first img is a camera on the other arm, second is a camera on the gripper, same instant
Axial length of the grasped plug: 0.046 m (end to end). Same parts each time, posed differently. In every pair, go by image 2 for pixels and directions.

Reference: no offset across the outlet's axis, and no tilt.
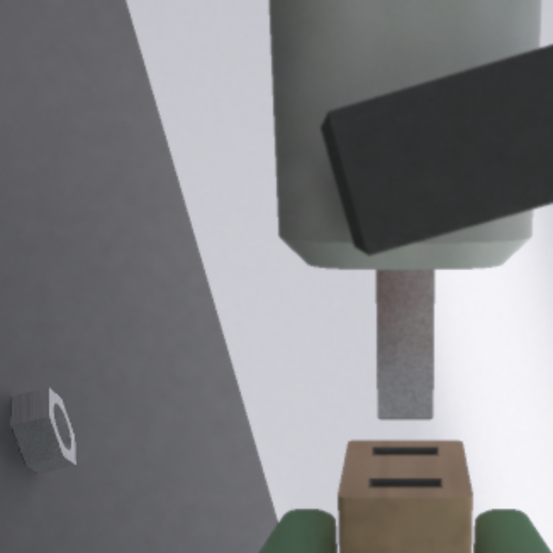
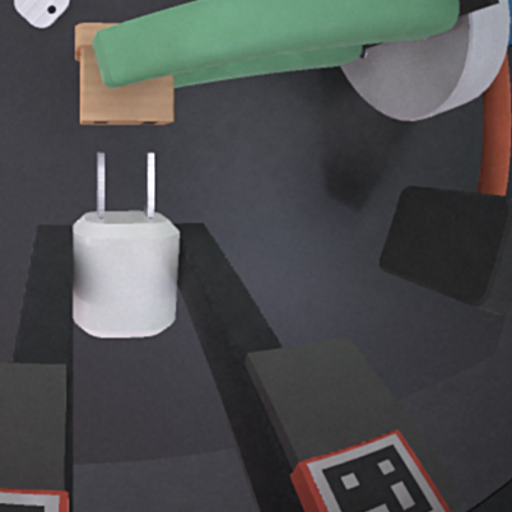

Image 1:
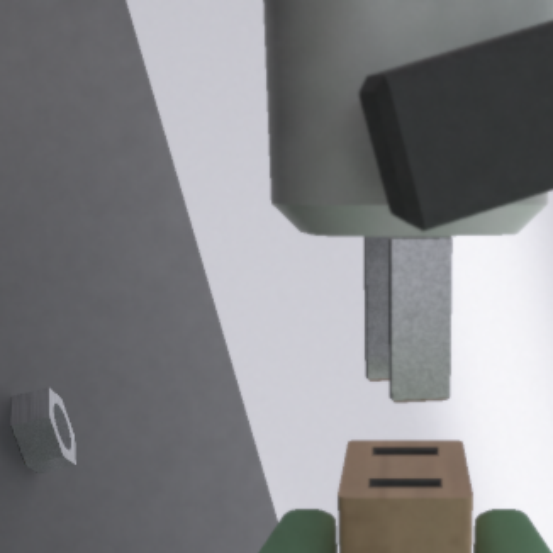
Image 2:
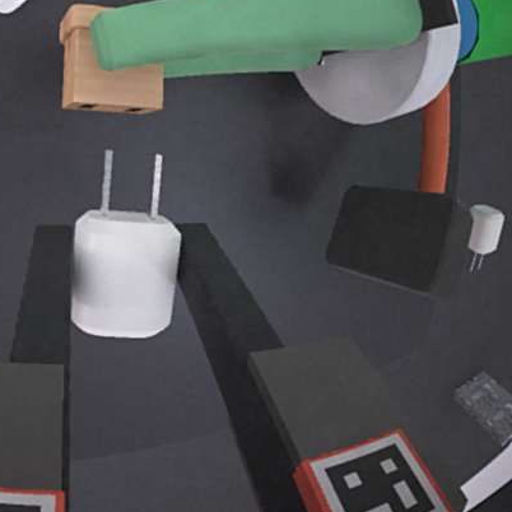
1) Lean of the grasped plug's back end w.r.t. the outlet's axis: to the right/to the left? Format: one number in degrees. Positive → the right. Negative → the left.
-2
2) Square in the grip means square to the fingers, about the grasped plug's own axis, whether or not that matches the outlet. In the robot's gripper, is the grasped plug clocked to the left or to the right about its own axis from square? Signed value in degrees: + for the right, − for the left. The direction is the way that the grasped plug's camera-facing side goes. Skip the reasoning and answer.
-1
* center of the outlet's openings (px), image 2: (111, 108)
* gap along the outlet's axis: 11 mm

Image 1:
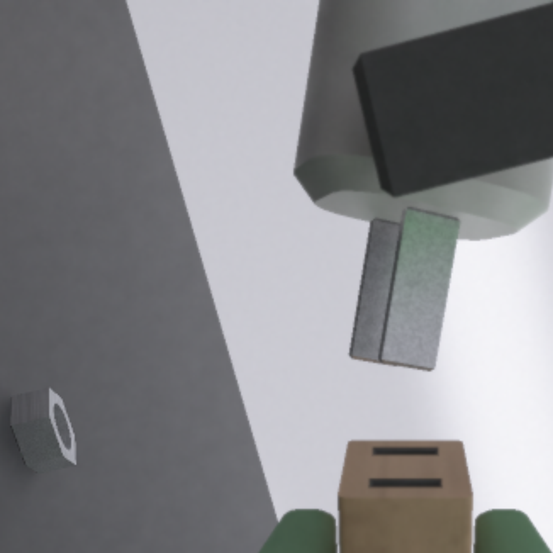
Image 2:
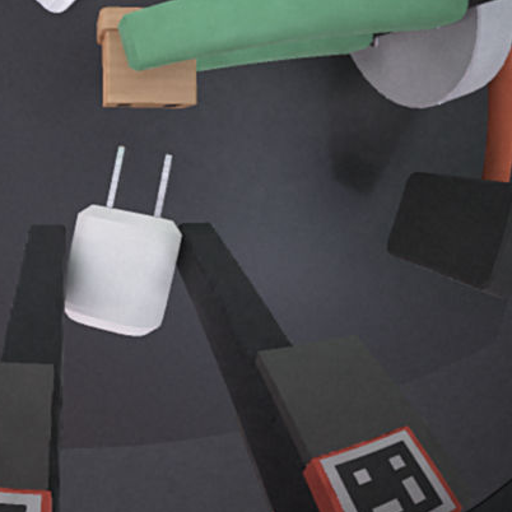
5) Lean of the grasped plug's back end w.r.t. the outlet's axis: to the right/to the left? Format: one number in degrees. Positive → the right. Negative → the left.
-10
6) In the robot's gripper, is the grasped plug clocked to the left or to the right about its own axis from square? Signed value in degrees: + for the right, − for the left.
-16
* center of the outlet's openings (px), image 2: (148, 105)
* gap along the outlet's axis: 12 mm
